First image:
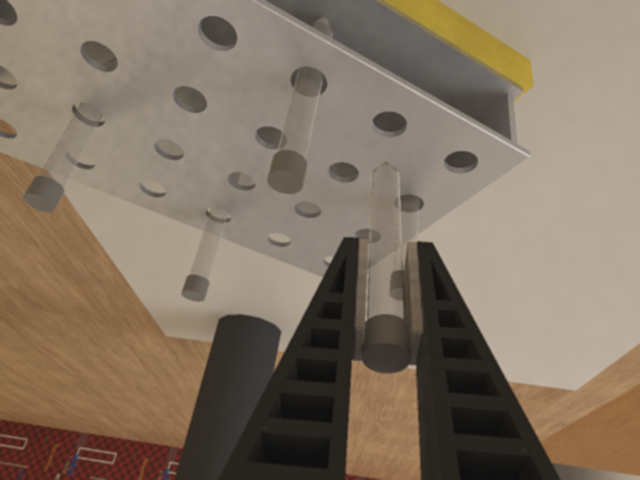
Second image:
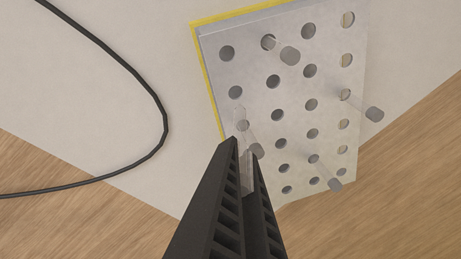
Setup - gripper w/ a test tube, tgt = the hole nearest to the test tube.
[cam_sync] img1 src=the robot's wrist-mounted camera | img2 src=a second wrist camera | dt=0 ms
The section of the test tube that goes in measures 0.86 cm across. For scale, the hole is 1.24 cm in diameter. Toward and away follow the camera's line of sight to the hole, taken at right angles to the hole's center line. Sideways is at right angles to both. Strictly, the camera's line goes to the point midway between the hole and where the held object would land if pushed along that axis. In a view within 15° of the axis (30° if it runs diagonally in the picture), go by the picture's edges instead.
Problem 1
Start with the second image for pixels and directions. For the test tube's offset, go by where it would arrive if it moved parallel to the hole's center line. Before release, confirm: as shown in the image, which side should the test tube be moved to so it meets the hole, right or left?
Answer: Right
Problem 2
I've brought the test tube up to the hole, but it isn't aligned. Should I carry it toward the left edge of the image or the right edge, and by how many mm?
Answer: The right edge, 2.0 mm
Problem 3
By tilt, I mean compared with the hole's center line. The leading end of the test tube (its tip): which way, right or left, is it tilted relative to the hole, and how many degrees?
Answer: Right, 17°
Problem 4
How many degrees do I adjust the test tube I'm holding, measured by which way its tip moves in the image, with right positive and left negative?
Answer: -17°
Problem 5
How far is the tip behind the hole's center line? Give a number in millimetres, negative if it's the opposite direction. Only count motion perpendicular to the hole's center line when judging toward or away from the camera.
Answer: +0.5
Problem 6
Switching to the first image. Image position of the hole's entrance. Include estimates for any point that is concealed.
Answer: [389, 124]
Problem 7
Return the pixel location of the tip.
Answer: [385, 163]
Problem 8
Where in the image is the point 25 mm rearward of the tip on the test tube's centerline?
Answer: [385, 209]
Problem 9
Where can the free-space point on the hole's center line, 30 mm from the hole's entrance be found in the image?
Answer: [382, 191]
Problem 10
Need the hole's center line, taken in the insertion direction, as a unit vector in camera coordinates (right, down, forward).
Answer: [0.14, -0.83, 0.54]
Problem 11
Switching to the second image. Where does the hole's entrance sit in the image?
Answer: [235, 92]
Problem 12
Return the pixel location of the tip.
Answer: [240, 105]
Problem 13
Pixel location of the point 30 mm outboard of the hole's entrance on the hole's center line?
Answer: [245, 108]
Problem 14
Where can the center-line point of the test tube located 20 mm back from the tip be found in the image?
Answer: [239, 121]
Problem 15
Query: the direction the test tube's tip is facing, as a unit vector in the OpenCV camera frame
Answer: [0.04, -0.64, 0.77]
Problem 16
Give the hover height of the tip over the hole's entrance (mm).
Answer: 20.1 mm
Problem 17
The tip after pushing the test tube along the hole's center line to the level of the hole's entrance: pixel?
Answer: [233, 94]
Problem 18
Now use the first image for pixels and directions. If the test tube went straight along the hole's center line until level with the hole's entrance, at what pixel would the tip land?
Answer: [389, 120]
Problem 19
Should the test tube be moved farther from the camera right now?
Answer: Yes
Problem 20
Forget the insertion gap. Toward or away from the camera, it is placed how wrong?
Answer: Too much toward the camera
